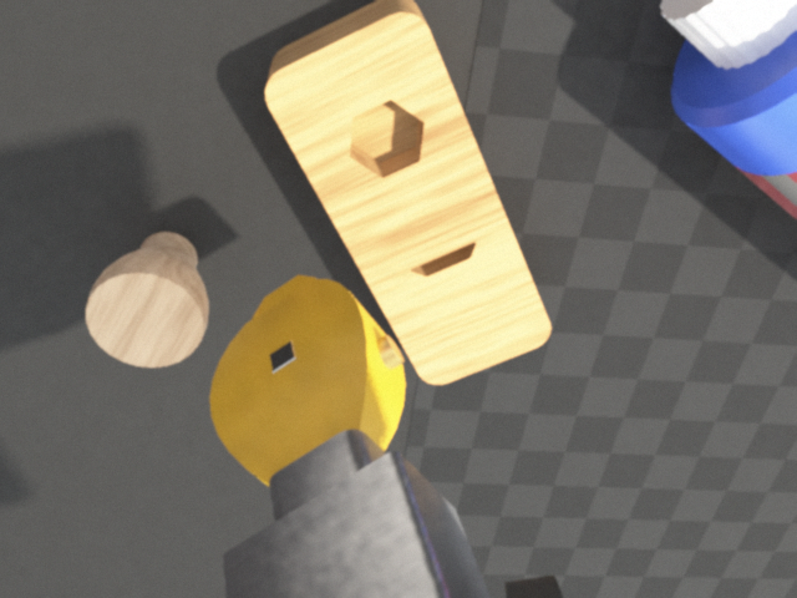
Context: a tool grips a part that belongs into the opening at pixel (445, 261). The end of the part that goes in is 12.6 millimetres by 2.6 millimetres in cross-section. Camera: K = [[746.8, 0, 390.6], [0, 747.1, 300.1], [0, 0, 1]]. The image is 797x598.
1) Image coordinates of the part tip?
[283, 288]
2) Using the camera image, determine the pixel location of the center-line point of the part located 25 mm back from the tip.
[308, 388]
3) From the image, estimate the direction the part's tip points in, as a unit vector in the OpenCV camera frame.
[-0.25, -0.57, 0.78]
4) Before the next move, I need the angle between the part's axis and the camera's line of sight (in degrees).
35
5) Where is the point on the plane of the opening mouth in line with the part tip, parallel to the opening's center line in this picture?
[286, 260]
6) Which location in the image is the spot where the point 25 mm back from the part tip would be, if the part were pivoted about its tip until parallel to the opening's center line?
[275, 383]
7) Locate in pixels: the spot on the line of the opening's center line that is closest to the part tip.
[453, 289]
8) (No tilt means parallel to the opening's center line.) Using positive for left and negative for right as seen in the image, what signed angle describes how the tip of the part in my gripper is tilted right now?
10°
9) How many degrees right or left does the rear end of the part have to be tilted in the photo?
10° left.
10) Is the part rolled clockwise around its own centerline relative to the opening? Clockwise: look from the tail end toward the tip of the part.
no
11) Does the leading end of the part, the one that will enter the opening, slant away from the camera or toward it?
toward
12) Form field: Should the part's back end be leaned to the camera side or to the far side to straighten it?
The back end should be leaned 4° to the camera side.
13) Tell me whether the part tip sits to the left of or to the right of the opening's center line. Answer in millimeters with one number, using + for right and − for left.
-28.4
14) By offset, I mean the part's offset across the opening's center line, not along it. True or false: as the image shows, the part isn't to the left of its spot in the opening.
False
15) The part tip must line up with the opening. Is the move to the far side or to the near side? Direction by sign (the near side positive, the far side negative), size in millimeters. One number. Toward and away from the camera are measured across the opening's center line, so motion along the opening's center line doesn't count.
-3.3
